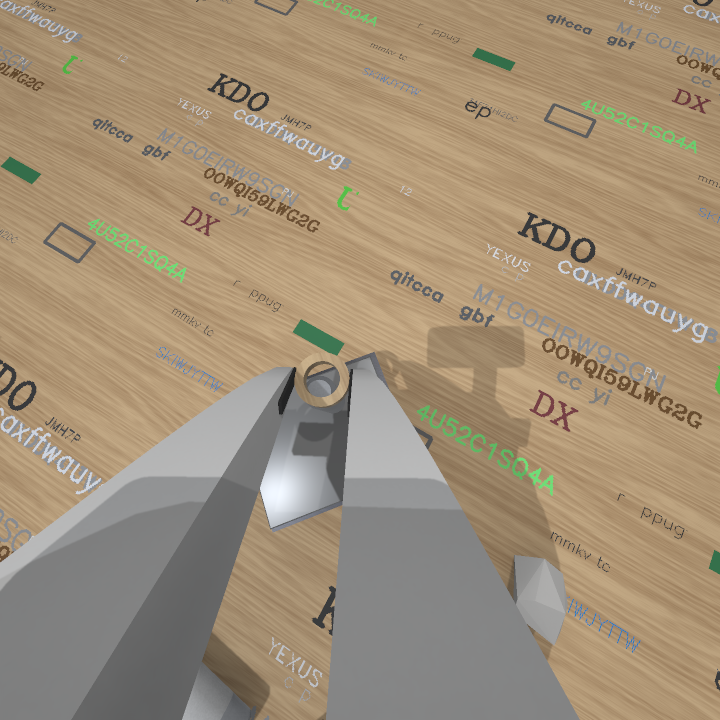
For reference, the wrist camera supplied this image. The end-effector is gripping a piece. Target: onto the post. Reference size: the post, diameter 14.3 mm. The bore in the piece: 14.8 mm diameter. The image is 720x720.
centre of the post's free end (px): x=318, y=391
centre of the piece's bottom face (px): x=323, y=381
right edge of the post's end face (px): x=331, y=391
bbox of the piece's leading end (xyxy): [297, 355, 350, 408]
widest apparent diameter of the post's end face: 25 px
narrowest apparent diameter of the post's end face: 24 px
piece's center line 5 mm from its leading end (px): x=321, y=378
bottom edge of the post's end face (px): x=318, y=404
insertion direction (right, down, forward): [0.02, 0.21, 0.98]
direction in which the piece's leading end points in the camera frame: [0.06, 0.25, 0.97]

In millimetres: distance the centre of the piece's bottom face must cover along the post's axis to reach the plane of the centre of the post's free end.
Unclear when looking along the axis: probably 0 to 7 mm. A side view would help.

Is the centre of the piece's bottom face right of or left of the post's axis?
right

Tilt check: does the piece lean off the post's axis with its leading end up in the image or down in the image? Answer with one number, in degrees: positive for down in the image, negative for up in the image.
3

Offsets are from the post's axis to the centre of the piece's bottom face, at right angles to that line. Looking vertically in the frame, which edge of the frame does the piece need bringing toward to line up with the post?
The bottom edge

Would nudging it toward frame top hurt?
Yes
